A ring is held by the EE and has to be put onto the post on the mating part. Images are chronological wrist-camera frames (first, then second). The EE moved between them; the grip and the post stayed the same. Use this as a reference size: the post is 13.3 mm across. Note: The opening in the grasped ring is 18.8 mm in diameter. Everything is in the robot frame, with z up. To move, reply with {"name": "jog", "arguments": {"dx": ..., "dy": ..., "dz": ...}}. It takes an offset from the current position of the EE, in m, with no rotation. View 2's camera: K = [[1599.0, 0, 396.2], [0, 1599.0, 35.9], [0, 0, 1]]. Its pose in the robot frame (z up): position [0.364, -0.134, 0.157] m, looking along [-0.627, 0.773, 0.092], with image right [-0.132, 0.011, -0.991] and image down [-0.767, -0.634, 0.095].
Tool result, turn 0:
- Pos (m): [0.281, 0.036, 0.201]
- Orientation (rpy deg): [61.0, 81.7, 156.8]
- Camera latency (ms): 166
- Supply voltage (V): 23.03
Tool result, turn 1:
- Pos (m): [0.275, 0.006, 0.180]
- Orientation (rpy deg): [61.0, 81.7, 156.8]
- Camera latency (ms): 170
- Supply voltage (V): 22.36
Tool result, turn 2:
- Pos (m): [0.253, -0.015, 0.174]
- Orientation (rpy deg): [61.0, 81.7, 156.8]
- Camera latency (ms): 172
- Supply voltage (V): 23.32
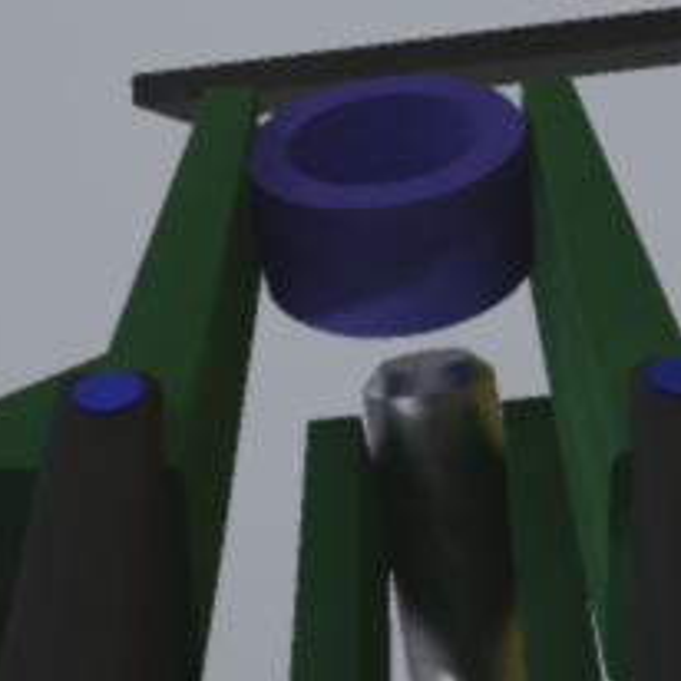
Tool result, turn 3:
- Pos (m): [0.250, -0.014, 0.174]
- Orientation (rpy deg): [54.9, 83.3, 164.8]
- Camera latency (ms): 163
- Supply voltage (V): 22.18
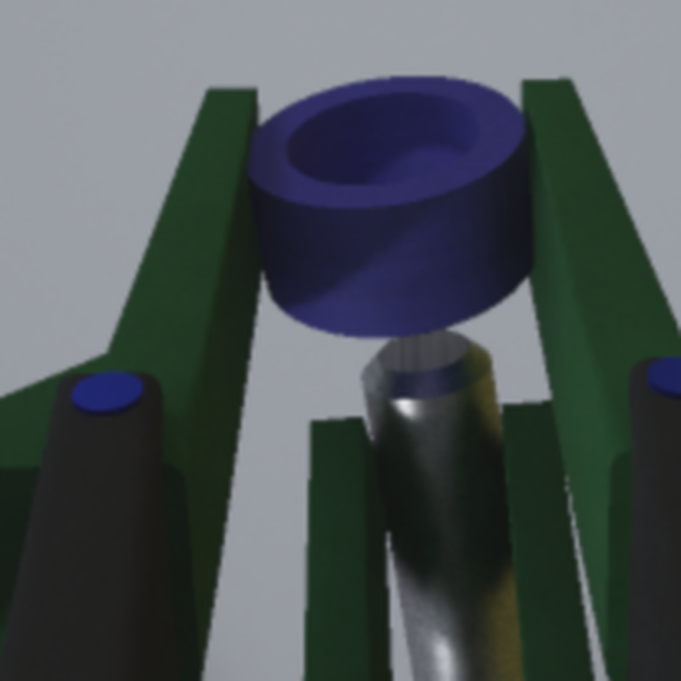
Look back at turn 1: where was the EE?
[0.275, 0.006, 0.180]
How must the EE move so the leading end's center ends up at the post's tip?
{"name": "jog", "arguments": {"dx": -0.009, "dy": -0.003, "dz": -0.001}}
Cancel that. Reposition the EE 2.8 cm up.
{"name": "jog", "arguments": {"dx": 0.000, "dy": 0.000, "dz": 0.028}}
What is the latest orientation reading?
[54.9, 83.3, 164.8]
